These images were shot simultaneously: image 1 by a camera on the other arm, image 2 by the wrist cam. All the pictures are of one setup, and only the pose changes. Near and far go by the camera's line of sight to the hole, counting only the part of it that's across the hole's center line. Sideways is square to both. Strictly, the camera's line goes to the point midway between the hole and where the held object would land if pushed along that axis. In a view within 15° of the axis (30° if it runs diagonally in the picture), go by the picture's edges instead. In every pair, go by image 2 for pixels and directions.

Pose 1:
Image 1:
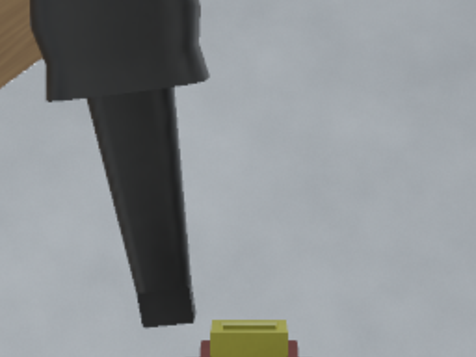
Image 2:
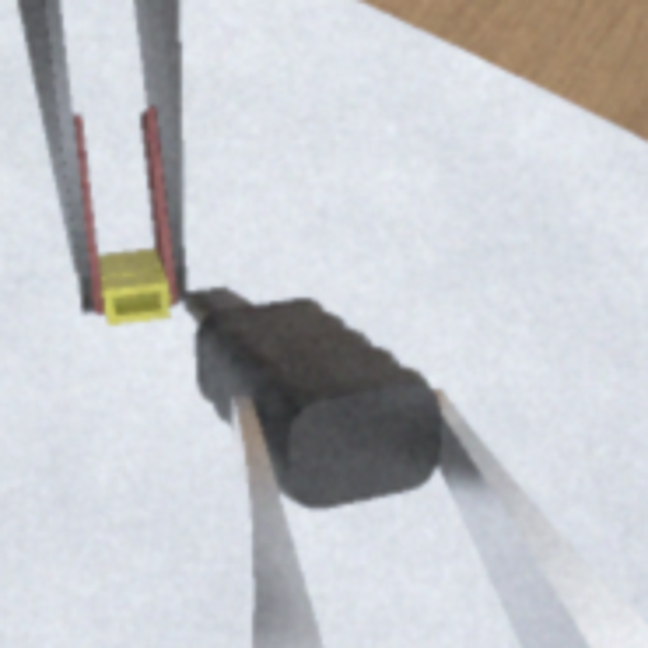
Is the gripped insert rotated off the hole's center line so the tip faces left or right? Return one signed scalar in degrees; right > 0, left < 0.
-7.6
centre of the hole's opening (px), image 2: (137, 304)

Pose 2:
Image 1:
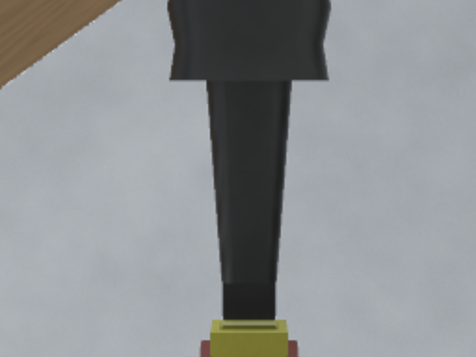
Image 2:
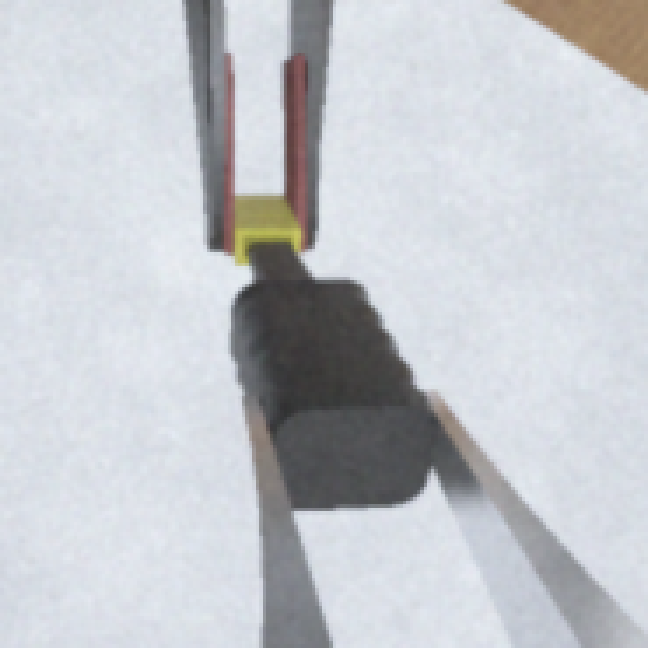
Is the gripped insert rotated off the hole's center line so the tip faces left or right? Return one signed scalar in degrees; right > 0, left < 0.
0.0
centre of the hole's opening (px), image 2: (268, 248)

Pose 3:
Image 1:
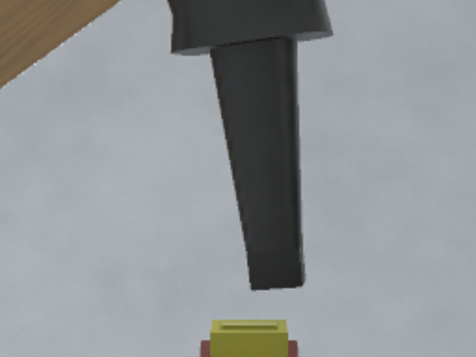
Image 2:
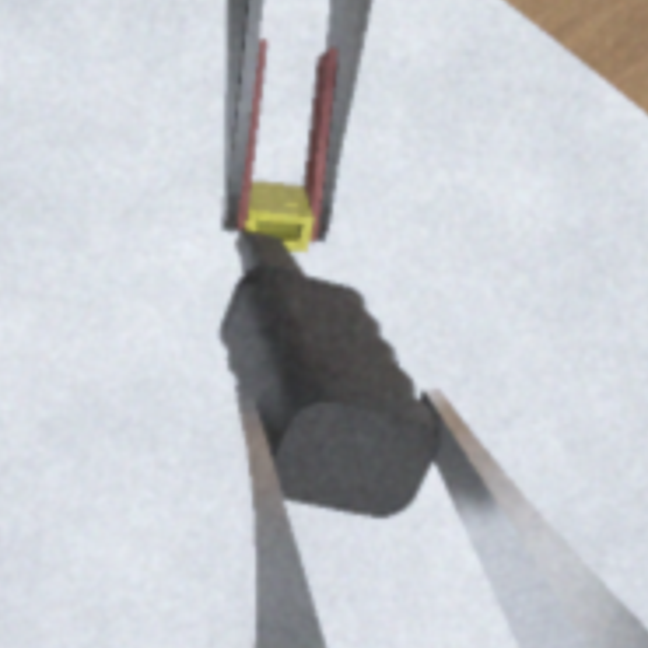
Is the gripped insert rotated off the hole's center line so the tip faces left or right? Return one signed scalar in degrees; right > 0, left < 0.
-5.6
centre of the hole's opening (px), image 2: (279, 232)
